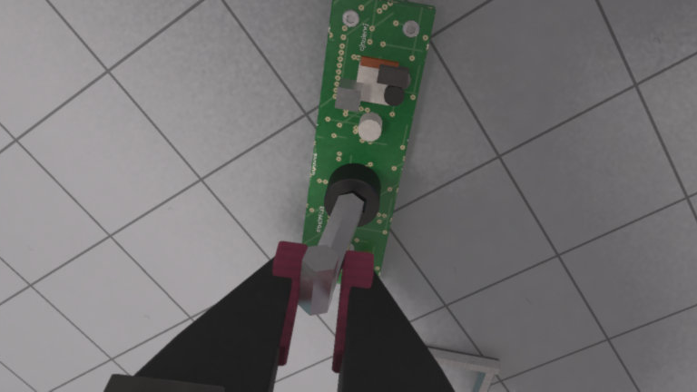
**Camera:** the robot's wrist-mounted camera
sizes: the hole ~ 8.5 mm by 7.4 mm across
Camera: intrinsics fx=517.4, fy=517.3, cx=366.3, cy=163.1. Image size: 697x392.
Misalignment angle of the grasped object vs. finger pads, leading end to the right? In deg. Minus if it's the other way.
+10
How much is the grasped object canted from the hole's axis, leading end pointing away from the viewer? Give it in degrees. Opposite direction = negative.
-11
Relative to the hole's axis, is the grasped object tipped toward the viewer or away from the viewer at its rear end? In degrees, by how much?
away, 11 deg
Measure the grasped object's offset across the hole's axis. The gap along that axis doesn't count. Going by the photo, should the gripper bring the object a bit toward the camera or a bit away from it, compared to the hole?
A bit away from the camera, 4.1 mm.
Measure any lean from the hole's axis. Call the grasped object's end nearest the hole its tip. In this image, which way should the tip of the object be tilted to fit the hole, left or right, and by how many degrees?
Left, 8 degrees
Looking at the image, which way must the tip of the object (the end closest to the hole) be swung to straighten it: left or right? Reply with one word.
left
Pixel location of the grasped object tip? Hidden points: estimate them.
(350, 203)
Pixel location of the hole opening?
(351, 204)
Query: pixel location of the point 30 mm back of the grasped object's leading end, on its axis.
(317, 287)
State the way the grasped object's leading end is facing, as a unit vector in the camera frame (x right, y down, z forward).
[0.22, -0.57, 0.79]
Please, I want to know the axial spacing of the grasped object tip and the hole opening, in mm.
6.4 mm
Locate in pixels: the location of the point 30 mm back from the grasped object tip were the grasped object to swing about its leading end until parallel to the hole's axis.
(338, 272)
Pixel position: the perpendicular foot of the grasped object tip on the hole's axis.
(349, 216)
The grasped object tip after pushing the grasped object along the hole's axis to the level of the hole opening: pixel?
(353, 191)
